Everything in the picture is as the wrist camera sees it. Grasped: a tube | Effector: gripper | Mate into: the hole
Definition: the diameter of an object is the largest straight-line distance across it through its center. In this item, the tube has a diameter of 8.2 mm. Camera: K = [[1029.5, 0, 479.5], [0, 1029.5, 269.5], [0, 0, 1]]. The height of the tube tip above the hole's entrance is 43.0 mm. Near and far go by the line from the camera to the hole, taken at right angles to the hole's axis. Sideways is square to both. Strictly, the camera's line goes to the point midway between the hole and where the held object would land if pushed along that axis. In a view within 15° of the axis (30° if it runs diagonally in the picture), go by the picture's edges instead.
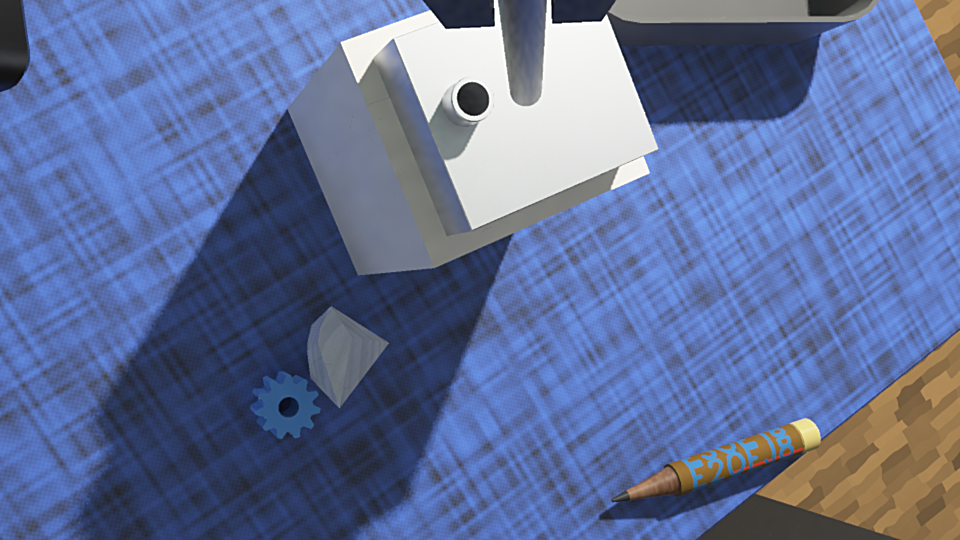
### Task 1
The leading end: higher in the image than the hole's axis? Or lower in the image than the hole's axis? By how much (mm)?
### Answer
lower, 5 mm
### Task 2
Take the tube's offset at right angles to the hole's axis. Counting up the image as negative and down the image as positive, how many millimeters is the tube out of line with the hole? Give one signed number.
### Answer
+5 mm
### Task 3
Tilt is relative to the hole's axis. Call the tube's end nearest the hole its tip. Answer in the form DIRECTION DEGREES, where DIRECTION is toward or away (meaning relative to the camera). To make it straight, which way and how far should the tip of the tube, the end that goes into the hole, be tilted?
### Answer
toward 20
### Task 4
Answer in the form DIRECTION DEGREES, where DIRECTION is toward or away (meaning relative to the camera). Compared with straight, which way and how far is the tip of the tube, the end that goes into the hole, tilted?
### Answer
away 20
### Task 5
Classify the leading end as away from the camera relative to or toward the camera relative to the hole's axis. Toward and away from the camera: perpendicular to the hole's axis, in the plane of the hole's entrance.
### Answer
toward
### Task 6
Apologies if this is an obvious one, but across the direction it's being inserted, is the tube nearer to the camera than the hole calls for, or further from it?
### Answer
nearer
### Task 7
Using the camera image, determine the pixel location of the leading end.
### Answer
(525, 90)
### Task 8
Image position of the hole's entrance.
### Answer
(473, 98)
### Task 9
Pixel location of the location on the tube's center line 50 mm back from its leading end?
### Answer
(524, 49)
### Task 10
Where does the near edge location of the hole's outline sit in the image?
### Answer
(458, 106)
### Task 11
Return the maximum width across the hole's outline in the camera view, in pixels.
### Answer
35 px
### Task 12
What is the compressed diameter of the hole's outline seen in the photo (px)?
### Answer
32 px
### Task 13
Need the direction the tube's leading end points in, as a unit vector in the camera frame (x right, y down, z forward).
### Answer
[0.05, -0.01, 1.00]
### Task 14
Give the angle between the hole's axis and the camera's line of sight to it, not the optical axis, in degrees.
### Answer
21°
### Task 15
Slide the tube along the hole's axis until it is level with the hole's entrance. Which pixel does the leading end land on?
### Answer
(472, 118)
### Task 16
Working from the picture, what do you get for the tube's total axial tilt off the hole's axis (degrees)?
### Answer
22°
